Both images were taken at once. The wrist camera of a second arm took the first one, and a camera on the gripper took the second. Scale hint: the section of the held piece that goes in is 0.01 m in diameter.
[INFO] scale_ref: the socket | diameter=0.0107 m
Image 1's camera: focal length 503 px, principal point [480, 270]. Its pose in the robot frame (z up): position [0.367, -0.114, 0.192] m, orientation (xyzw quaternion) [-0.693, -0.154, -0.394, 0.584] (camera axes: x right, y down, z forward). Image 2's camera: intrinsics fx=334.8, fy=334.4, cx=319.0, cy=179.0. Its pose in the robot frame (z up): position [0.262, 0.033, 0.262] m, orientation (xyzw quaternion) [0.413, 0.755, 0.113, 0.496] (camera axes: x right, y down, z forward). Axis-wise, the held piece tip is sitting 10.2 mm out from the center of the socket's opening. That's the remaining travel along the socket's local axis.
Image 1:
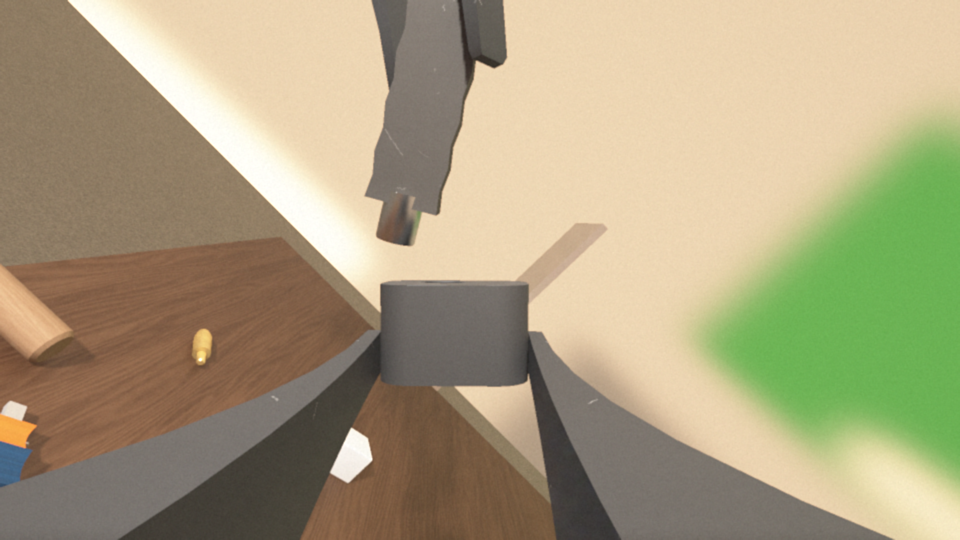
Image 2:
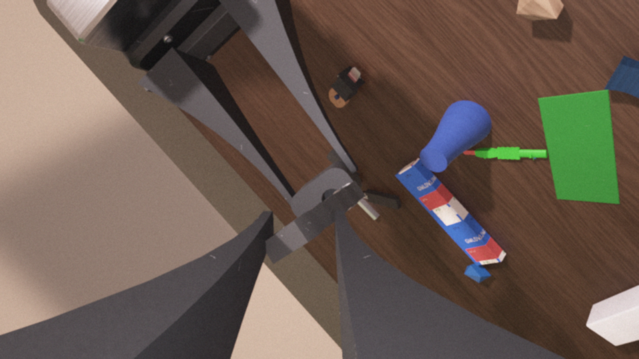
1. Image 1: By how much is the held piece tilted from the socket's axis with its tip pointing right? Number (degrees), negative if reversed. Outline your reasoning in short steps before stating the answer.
Tip at [394, 240]
50 mm back along its center line: [443, 35]
If it were straight, that would be at [394, 39]
The difference has a component of 48.9 px right
At about 4.19 px/mm, that's 48.9 / 4.19 = 11.7 mm
Its tail end leans asin(11.7 / 50) = 14° that way, so its tip points left
Answer: -14

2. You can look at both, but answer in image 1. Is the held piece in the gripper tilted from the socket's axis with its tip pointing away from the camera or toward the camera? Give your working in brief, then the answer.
If it were straight, the held piece would be seen about 92° from end-on
It's seen about 80° from end-on
Its tail end leans 92 - 80 = 12° toward the camera, so its tip points away from the camera
Answer: away

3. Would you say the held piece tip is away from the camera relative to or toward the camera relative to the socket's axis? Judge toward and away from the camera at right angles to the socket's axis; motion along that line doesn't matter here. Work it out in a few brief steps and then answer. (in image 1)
Image 1: tip at [394, 240], socket at [443, 281]
Image 2: tip at [352, 193], socket at [332, 199]
Let g be the gap along the axis, d the offset away from image 1's camera, and s the offset to the right in image 1
s ≈ -12.0 mm
In image 1 it looks 10.3 mm out along the axis: 1.0 g + 0.05 d = 10.3
In image 2 it looks 7.1 mm across the axis (right is positive): 0.94 d - 0.34 s = 7.1
Solving: g = 10.1 mm, d = 3.2 mm
Answer: away

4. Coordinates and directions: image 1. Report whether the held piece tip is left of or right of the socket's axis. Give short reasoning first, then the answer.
Tip at [394, 240], socket at [443, 281]
Gap along the axis ≈ 10.2 mm
Pushed straight in, it lands at [394, 281]
Its miss has a component of 48.2 px left
Scale that way ≈ 4.03 px/mm
Offset = 48.2 / 4.03 = 12.0 mm
Answer: left
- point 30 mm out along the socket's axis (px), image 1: [443, 160]
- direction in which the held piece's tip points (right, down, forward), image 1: [-0.26, 0.95, 0.18]
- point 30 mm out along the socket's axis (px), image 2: [323, 218]
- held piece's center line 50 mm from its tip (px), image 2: [298, 231]
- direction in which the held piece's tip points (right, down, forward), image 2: [0.44, -0.23, 0.87]
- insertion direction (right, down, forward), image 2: [0.16, -0.21, 0.97]
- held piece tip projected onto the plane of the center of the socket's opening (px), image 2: [353, 188]

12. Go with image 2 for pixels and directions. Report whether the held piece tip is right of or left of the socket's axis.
right

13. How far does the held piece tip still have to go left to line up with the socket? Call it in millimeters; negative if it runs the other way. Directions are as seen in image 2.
7.9

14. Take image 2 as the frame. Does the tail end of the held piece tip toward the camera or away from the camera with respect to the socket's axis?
away

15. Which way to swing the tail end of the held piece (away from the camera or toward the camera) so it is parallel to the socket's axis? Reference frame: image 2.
toward
